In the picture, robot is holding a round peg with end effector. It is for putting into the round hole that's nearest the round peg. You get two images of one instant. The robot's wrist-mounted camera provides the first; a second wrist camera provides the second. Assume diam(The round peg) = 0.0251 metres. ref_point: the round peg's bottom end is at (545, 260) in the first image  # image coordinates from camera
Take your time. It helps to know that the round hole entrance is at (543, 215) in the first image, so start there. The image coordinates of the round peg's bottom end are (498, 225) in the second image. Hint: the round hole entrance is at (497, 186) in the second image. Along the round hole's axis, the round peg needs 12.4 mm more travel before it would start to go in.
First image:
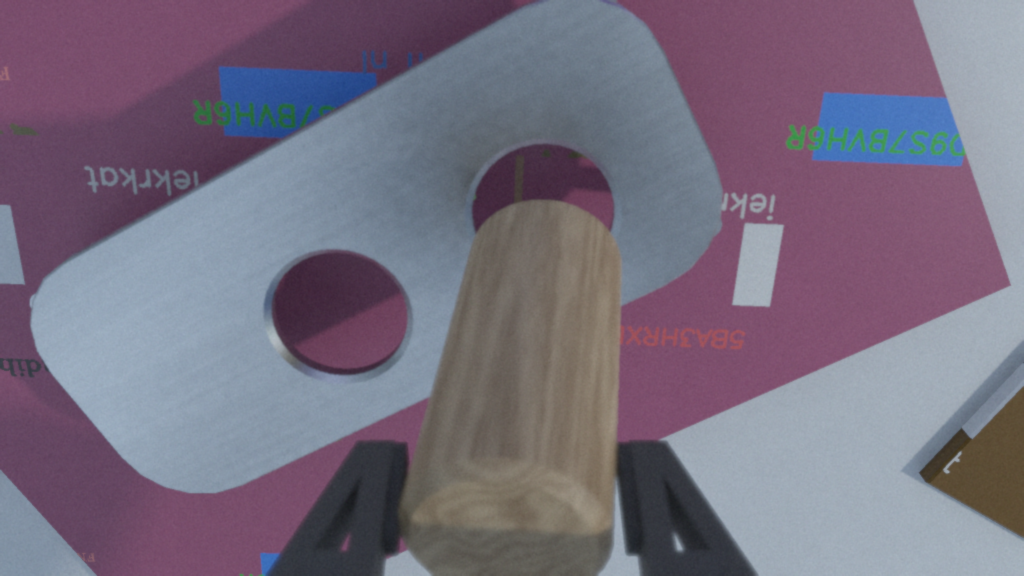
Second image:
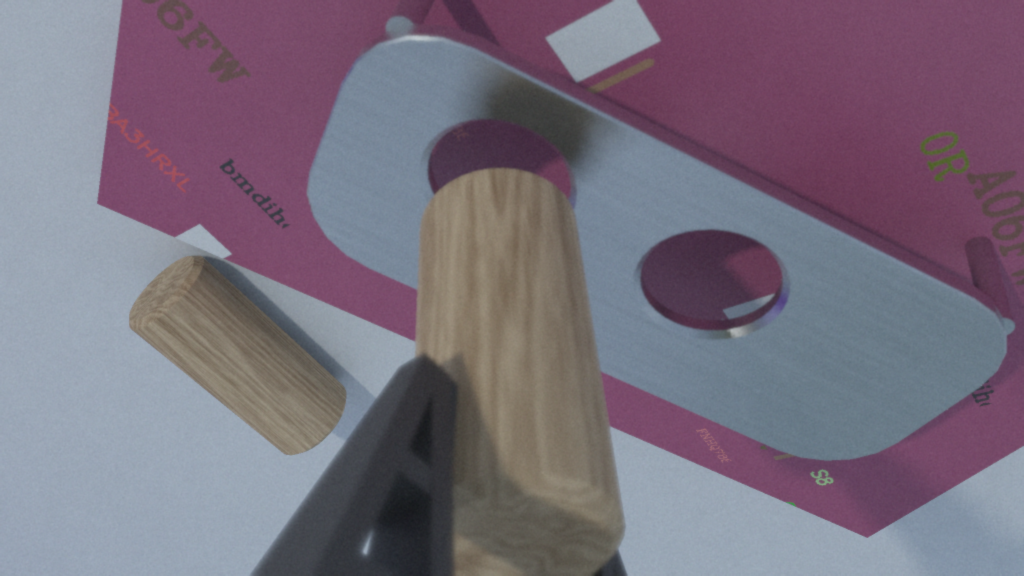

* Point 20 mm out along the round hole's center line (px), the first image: (547, 257)
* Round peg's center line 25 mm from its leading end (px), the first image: (531, 357)
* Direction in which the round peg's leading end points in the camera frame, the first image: [0.11, -0.58, 0.81]
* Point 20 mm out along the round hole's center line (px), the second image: (472, 265)
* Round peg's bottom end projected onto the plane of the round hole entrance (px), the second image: (512, 178)
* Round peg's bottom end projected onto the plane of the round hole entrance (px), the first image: (543, 234)

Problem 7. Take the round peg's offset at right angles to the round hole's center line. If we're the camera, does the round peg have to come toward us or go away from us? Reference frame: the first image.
toward us

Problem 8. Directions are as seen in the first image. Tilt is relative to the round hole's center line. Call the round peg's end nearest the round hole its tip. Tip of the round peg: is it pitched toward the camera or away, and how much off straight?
Toward, 11°

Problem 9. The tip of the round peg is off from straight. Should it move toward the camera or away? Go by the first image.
away

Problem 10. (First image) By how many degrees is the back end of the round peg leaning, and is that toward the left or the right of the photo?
8°, toward the left.

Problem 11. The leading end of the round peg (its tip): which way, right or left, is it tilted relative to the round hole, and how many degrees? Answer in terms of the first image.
Right, 8°
